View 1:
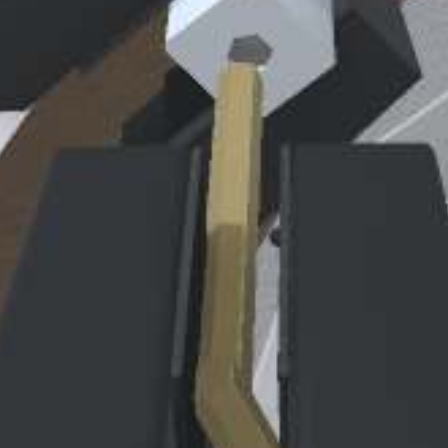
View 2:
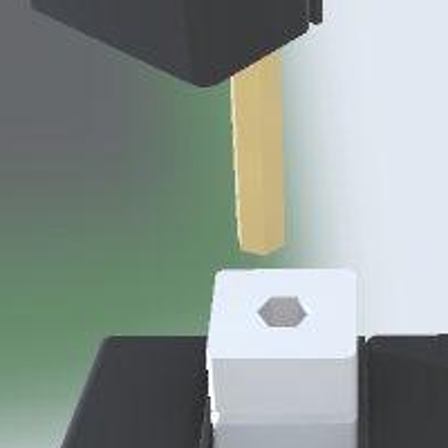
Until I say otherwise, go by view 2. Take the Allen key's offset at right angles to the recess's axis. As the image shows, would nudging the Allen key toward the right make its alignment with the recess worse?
No
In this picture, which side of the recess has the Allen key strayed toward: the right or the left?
It has strayed toward the left.
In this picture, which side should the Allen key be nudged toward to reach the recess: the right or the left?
It should be nudged toward the right.
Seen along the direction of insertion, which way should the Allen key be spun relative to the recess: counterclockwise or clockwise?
It should be spun counterclockwise.
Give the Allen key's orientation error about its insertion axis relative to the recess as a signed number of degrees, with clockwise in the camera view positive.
18°
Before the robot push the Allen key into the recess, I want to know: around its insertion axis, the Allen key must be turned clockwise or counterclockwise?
Counterclockwise
